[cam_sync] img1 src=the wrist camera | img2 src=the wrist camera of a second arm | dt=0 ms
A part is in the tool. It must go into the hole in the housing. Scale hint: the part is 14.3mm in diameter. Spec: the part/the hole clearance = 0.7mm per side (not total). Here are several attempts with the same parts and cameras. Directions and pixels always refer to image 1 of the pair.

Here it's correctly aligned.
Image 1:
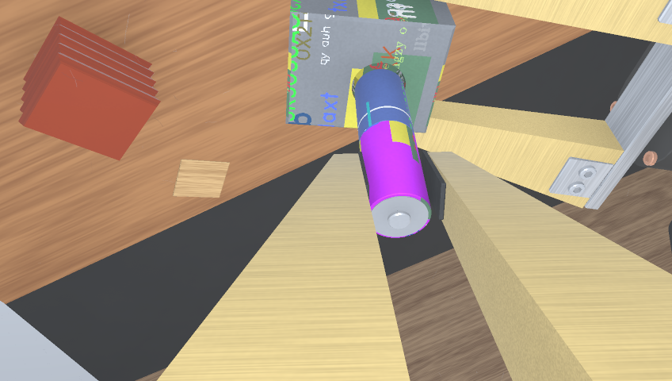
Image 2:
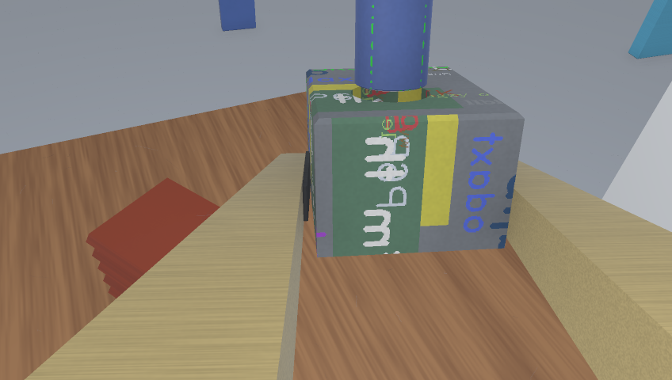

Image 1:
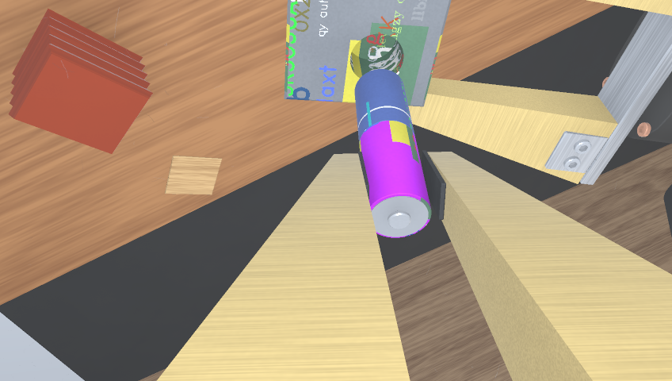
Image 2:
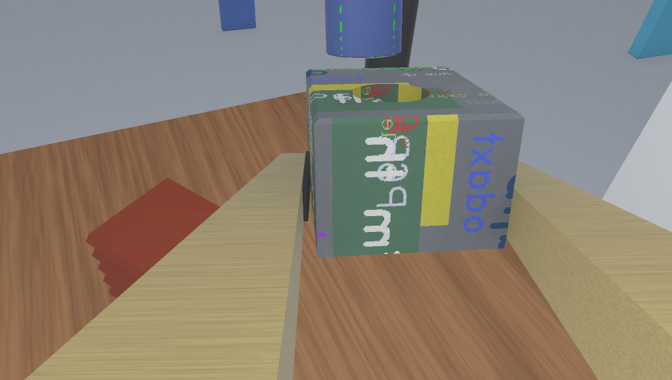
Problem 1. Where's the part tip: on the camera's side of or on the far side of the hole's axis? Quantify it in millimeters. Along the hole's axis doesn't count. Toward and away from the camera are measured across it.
far side, 5.5 mm
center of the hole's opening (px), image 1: [376, 59]
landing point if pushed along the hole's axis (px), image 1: [376, 76]

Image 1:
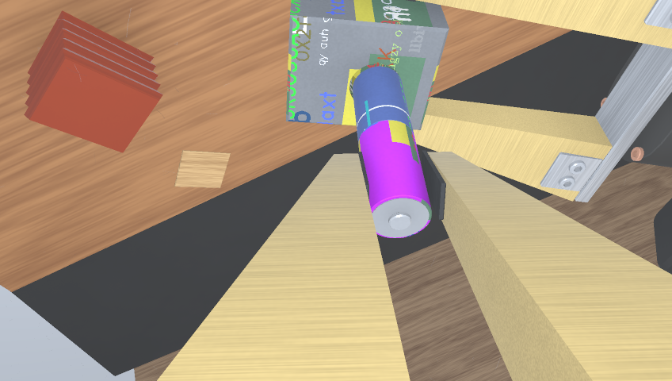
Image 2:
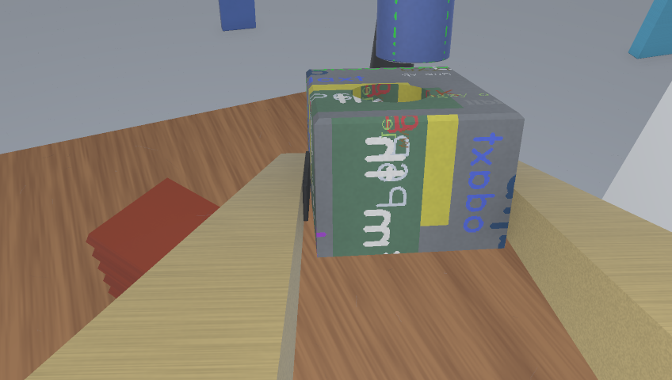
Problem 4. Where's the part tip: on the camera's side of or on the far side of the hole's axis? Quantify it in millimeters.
camera's side, 4.2 mm
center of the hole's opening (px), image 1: [375, 86]
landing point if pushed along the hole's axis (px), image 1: [375, 74]

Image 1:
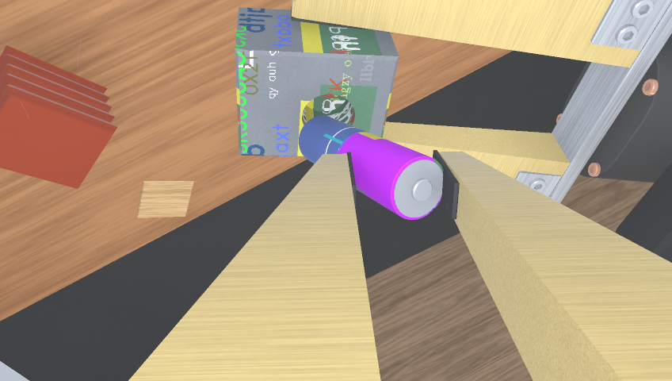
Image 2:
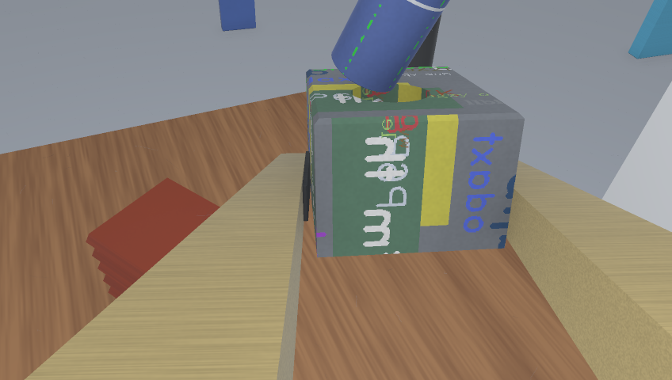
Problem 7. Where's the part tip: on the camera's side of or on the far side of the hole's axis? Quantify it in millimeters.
far side, 4.7 mm
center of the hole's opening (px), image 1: [328, 116]
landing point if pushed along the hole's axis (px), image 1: [319, 130]

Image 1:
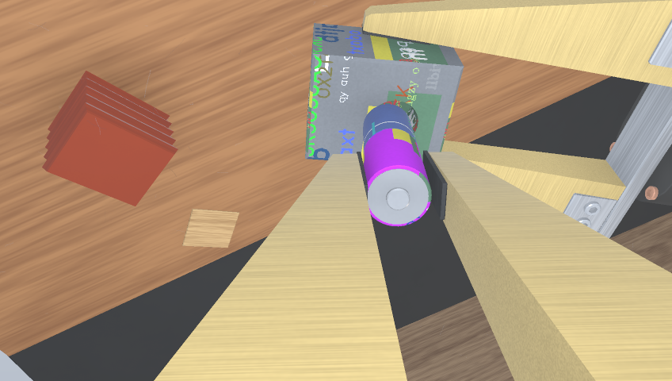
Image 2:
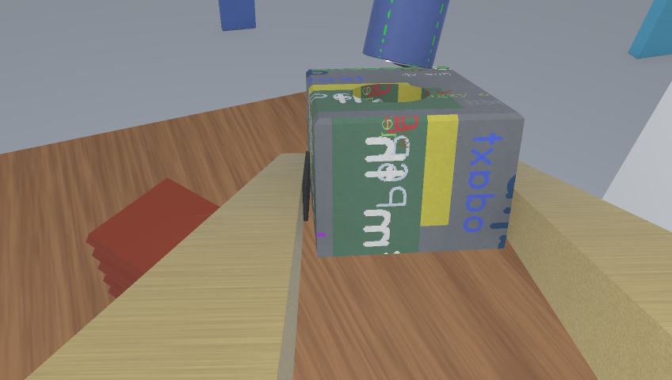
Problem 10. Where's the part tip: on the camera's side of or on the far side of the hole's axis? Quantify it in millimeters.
camera's side, 2.5 mm
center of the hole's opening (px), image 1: [393, 123]
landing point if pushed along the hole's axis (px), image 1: [384, 118]

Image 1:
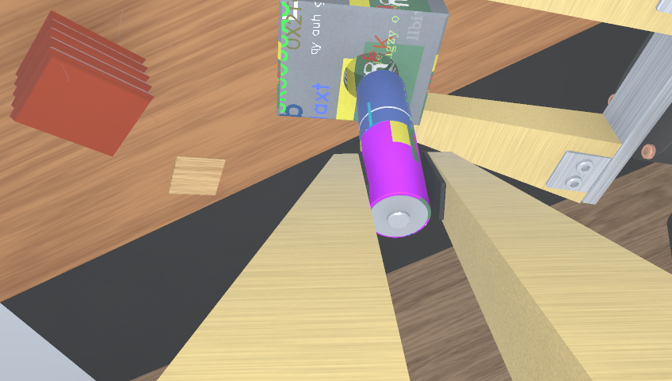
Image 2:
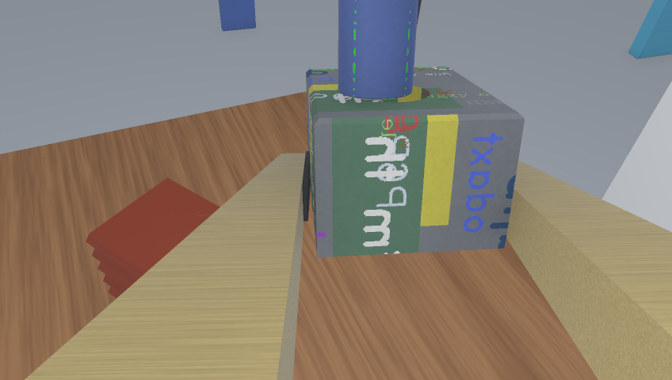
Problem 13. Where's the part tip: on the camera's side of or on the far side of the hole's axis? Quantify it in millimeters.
far side, 4.4 mm
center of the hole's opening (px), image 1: [370, 77]
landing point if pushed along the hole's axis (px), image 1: [380, 89]
